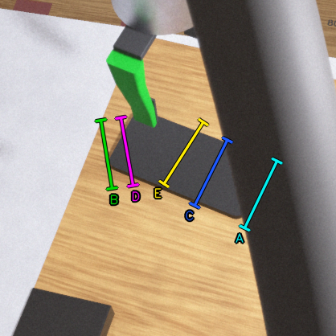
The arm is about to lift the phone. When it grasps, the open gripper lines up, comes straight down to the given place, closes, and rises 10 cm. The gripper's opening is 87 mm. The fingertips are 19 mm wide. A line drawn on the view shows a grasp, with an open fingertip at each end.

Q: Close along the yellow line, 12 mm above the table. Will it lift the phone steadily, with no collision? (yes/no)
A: no
